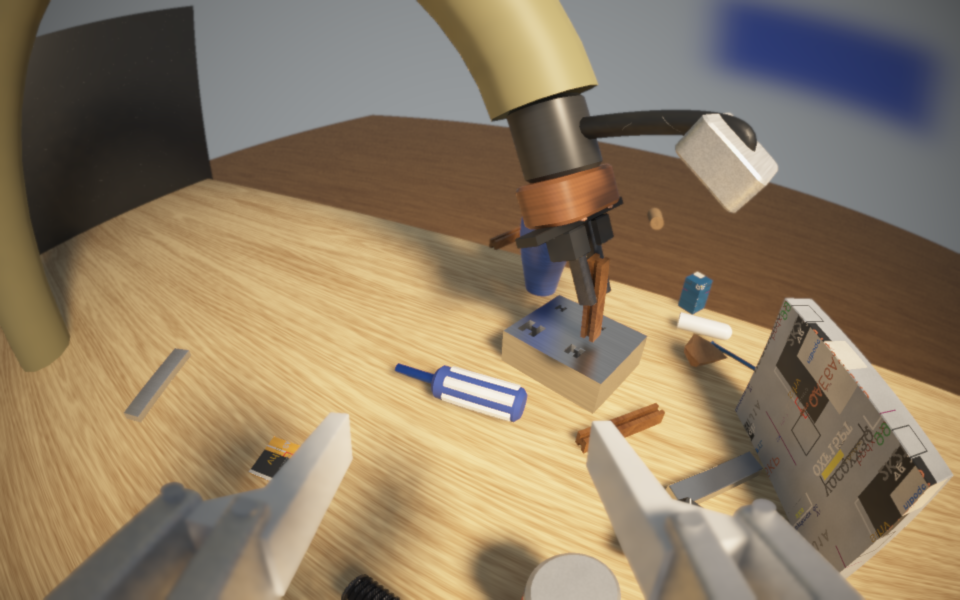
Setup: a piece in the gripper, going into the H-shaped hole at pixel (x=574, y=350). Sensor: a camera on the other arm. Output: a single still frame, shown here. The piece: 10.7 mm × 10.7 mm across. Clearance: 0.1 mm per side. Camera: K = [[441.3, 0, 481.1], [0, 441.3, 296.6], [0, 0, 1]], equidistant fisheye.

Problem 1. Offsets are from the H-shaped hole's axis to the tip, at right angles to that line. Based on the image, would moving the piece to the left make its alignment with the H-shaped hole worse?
No

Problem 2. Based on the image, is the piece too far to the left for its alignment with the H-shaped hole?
No

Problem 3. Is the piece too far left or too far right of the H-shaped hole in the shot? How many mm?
Right, 9.1 mm

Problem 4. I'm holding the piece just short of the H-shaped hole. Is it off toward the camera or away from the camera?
It's off away from the camera.

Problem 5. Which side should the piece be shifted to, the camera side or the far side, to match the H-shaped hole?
The camera side, 13.7 mm.

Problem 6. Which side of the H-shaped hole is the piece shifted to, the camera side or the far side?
The far side, 13.7 mm.

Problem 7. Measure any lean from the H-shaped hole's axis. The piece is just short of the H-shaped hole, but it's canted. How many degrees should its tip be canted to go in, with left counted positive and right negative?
+3°

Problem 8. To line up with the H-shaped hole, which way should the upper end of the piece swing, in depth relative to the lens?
Away from the lens
